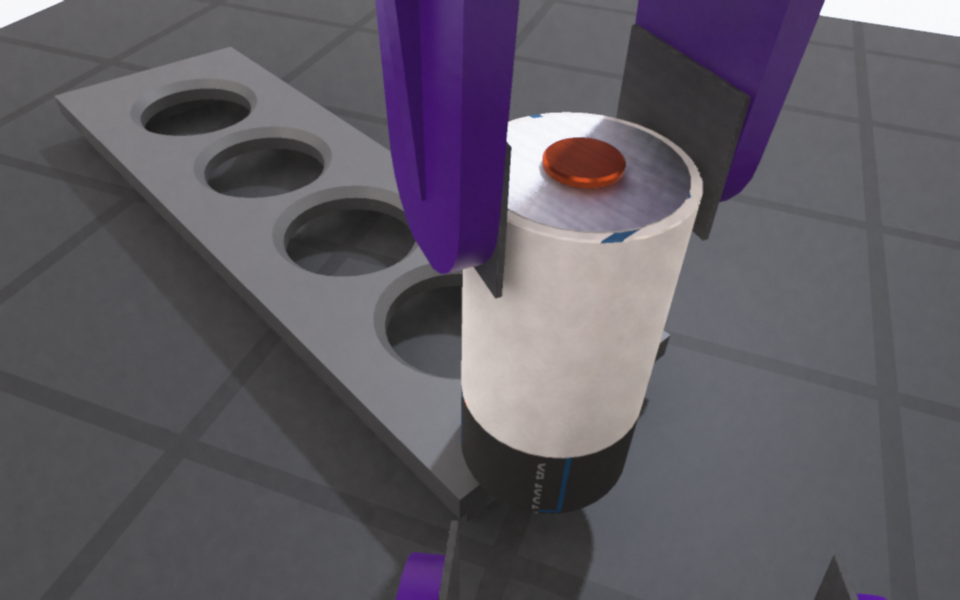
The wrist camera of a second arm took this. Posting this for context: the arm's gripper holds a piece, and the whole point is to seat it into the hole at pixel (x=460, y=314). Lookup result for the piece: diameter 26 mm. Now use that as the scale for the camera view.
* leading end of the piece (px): [543, 441]
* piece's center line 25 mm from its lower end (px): [559, 328]
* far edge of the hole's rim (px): [466, 266]
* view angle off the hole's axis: 46°
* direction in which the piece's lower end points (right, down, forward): [-0.03, 0.74, 0.68]
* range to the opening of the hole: 13.2 cm
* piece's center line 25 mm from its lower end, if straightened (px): [560, 328]
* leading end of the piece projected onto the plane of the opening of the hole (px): [543, 441]
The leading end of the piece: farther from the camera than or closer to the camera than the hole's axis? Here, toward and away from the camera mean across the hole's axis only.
closer
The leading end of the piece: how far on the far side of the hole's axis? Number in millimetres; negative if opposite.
-28
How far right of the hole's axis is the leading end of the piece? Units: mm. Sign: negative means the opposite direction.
16
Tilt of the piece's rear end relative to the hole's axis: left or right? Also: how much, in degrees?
0°
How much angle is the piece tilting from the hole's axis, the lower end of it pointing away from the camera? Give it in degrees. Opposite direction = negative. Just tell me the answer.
0
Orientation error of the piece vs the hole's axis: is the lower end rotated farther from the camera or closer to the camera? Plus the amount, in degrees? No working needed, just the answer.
0°
